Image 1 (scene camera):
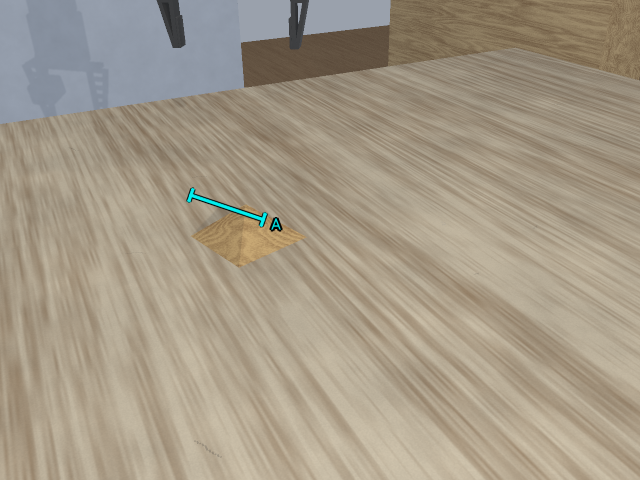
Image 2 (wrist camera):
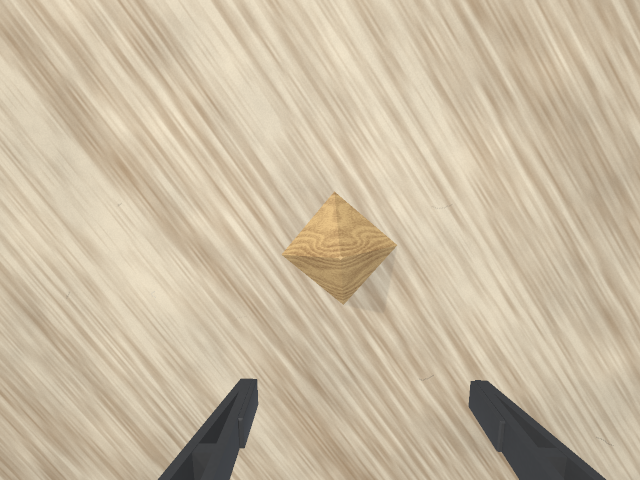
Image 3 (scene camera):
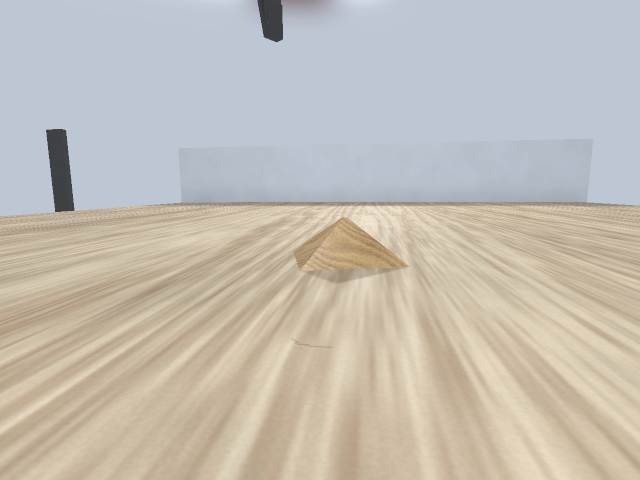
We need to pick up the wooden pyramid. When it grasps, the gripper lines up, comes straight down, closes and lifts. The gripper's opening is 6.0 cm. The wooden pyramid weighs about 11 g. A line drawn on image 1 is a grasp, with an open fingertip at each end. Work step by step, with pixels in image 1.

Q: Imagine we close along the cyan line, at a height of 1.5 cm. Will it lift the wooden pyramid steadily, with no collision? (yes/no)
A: Open fingertips: [190, 195] and [263, 219]
Way in: clear.
The fingers overlap it by 0.6 cm from their tips.
They meet a corner or a slope.
That's too steep for friction to hold.
Answer: no
